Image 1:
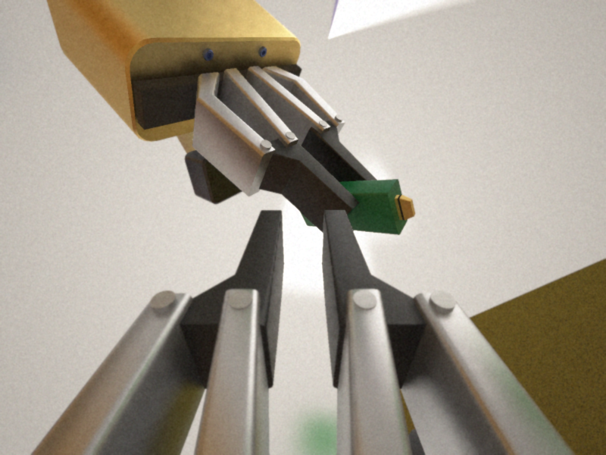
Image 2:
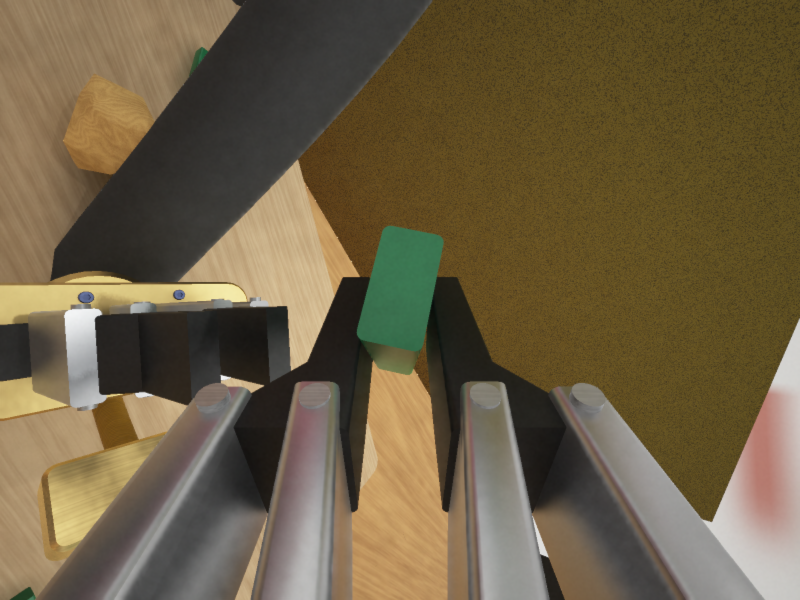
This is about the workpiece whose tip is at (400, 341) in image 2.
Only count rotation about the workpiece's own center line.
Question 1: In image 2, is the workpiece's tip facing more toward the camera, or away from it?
away
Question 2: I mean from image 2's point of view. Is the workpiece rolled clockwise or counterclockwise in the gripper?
clockwise
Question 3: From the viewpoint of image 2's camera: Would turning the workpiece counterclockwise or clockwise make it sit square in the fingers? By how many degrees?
counterclockwise, 12°
